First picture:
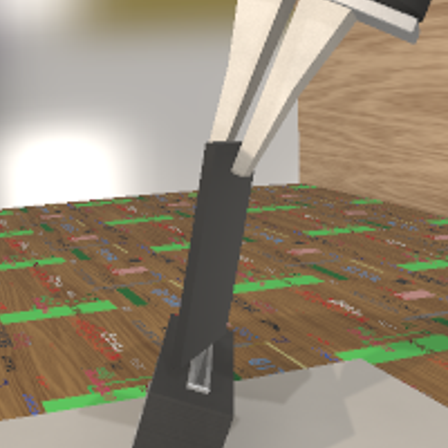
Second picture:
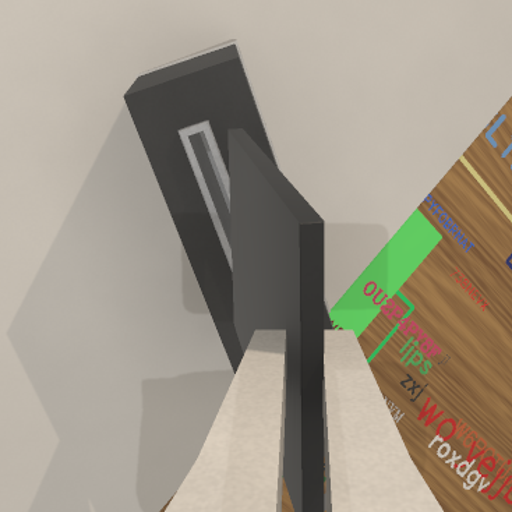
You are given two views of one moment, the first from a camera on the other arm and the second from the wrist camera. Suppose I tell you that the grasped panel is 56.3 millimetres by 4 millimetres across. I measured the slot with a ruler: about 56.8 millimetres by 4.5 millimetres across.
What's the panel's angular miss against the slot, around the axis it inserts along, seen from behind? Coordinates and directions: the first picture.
18 degrees clockwise
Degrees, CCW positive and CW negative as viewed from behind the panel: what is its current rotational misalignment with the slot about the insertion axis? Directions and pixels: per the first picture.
-18°
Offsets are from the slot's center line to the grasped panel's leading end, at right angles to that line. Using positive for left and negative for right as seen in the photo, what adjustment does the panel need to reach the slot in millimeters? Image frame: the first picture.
-2.0 mm
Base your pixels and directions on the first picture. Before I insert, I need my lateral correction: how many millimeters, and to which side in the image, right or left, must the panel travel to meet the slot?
2.0 mm, right
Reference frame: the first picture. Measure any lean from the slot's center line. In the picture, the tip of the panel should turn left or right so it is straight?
left
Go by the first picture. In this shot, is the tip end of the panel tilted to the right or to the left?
It's tilted to the right.
